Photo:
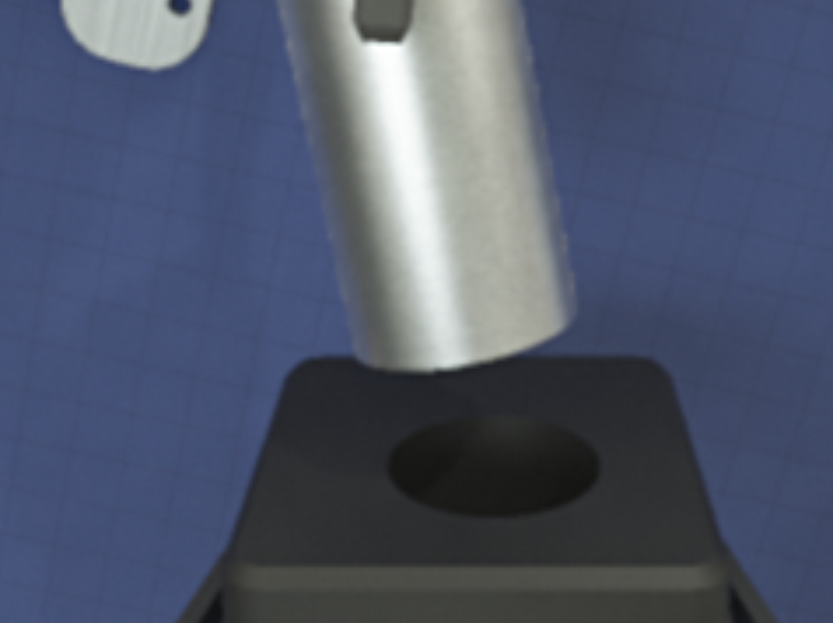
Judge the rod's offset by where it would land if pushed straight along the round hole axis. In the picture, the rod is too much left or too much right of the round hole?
Too much left
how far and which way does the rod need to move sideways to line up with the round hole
3.0 mm right
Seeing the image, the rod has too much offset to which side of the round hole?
The left
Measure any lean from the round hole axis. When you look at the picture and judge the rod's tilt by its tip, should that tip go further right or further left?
The tip should go further left.
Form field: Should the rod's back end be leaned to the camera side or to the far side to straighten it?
The back end should be leaned 5° to the camera side.
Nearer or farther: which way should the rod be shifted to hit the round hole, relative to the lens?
Farther
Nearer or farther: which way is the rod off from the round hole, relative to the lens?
Nearer
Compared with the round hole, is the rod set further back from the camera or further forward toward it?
Further forward
